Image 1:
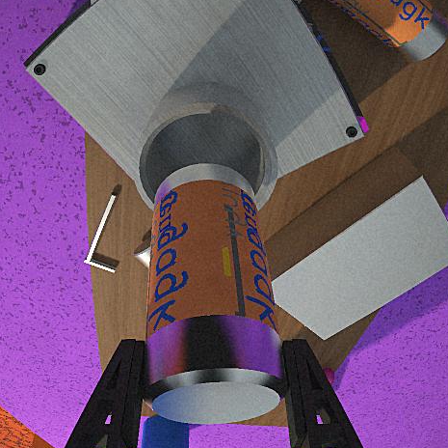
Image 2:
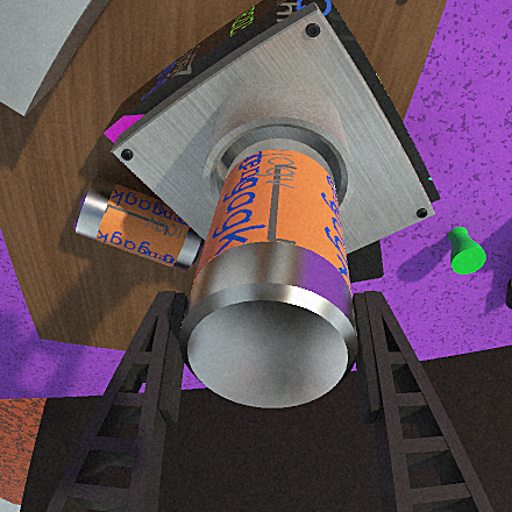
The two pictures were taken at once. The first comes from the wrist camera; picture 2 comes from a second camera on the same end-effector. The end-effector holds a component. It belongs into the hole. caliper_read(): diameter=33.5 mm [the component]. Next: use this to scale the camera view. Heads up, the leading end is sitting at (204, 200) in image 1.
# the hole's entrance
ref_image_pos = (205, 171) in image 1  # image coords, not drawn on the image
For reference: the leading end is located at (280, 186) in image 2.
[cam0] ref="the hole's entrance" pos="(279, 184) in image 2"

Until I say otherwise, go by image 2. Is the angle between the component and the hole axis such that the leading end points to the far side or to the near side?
far side
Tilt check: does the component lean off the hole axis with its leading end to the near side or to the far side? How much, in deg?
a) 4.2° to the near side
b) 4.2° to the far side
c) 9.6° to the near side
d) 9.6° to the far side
d
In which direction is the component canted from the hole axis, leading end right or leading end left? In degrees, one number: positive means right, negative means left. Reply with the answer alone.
2.6
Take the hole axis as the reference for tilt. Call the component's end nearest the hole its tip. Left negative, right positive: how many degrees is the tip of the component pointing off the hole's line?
2.6°
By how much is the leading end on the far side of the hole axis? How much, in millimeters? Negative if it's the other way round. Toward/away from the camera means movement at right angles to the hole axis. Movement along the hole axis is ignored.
-6
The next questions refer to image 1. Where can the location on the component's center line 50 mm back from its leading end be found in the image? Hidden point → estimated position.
(211, 328)
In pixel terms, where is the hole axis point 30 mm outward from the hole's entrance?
(203, 217)
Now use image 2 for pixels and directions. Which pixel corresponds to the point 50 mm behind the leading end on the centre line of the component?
(272, 289)
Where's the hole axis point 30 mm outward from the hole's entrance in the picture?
(280, 245)
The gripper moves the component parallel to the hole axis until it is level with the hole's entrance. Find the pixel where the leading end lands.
(279, 169)
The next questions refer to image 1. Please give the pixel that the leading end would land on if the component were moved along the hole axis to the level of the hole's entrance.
(205, 187)
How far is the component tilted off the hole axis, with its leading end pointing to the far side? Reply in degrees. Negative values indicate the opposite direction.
-9.4
